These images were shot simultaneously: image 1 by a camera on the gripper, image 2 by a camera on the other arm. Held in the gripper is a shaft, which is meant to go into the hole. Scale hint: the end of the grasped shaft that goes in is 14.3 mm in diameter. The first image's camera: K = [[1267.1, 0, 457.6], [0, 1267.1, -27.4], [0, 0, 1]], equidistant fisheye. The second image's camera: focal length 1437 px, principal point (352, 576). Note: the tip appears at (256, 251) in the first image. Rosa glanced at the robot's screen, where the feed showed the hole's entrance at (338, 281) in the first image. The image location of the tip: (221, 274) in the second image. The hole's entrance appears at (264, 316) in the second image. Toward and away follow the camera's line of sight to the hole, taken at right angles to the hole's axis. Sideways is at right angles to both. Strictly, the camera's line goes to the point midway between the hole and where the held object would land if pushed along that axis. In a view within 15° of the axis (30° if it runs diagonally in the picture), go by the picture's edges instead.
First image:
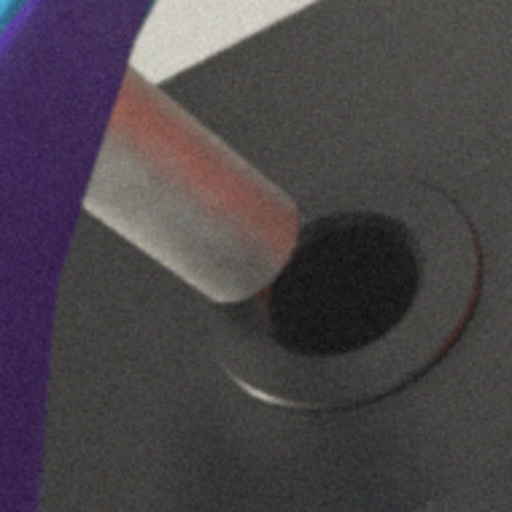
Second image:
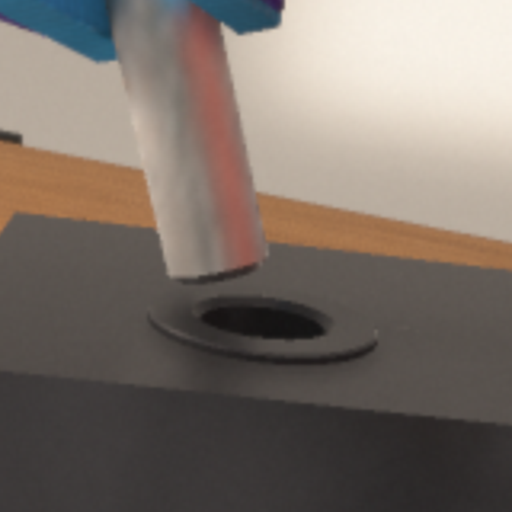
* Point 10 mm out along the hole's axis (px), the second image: (271, 245)
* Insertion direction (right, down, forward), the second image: [-0.13, 0.89, 0.44]
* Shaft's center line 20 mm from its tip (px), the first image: (132, 156)
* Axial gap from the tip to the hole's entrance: 3.4 mm

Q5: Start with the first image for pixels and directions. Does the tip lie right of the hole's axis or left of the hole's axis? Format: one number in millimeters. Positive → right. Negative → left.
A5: -6.2

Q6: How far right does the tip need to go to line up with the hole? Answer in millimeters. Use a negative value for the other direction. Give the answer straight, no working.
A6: 6.2

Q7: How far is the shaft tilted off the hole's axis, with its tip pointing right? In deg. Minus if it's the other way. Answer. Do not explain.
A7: 18

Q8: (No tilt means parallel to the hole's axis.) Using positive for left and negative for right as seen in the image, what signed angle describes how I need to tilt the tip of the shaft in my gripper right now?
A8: 18°
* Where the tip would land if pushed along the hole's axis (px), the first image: (267, 269)

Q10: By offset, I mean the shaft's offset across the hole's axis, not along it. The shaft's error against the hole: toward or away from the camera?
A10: Away

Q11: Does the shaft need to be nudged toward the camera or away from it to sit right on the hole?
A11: Toward it
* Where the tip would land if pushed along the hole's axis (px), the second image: (218, 298)
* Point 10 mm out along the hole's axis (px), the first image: (308, 226)
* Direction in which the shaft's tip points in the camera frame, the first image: [0.54, 0.61, 0.58]
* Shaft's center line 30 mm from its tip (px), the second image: (171, 51)
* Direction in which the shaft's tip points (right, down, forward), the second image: [0.18, 0.91, 0.37]

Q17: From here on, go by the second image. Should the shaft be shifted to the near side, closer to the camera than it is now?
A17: Yes

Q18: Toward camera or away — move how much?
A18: 6.6 mm toward the camera.
